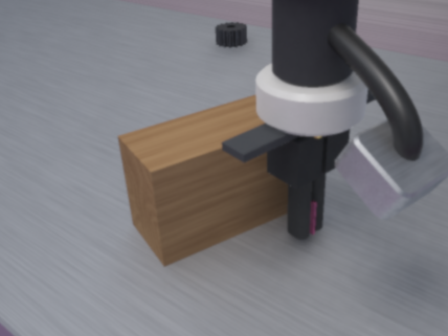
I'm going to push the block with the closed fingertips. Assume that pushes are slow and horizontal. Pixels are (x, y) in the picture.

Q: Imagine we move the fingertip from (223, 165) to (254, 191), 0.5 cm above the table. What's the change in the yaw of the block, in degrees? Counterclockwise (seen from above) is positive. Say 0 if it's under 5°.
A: -26
